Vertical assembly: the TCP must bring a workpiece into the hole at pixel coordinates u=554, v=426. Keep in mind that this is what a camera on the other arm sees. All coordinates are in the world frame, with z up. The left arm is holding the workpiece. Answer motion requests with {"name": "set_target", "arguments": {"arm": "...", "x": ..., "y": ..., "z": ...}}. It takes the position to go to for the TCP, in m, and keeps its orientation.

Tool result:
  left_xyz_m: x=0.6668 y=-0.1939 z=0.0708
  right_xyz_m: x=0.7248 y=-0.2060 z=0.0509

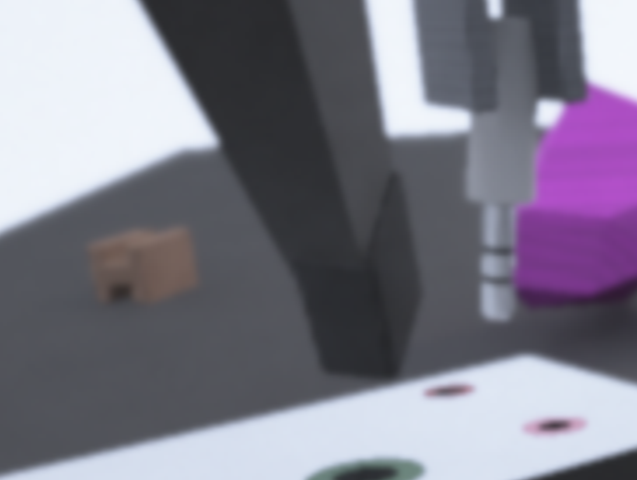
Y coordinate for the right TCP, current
-0.2060
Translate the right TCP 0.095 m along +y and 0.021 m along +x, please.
{"name": "set_target", "arguments": {"arm": "right", "x": 0.7458, "y": -0.1110, "z": 0.0509}}
